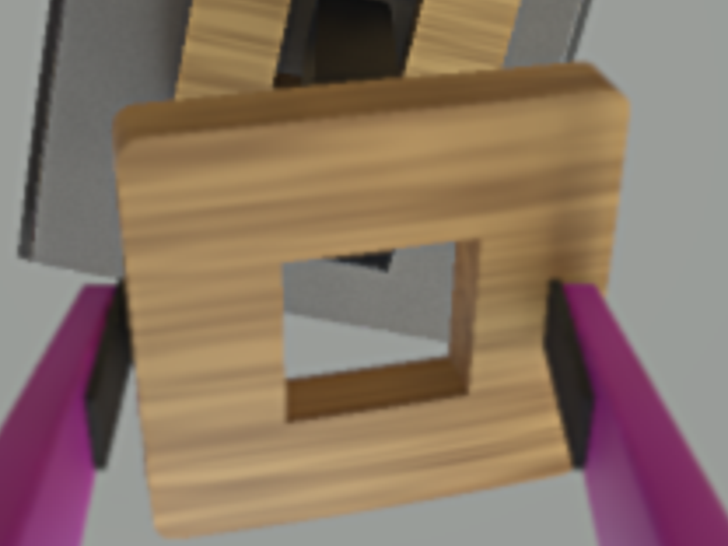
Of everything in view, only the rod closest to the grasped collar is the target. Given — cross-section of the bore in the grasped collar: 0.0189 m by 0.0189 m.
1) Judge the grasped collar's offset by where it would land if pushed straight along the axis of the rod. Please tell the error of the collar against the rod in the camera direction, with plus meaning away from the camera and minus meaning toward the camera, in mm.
+2.4 mm
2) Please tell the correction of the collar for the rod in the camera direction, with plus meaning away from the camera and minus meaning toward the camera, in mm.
-2.4 mm
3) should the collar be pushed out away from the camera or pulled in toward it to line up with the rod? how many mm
pulled in toward the camera, 2.4 mm
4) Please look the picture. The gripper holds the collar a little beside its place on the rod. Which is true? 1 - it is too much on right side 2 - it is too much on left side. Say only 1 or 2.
1
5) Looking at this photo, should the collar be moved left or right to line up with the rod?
It should be moved left.
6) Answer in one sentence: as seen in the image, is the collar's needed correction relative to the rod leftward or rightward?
Its needed correction is leftward.
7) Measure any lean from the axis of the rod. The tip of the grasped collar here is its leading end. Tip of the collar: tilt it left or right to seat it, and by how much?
Right by 13°
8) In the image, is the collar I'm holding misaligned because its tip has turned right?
No
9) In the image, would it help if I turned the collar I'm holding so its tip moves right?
Yes
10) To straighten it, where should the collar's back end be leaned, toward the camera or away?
It should be leaned toward the camera.
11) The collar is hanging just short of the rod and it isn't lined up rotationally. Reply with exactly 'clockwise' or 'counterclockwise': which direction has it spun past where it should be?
counterclockwise
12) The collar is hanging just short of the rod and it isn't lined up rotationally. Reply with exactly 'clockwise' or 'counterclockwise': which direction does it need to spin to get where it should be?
clockwise
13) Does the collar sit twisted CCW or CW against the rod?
It sits twisted 12° CCW.
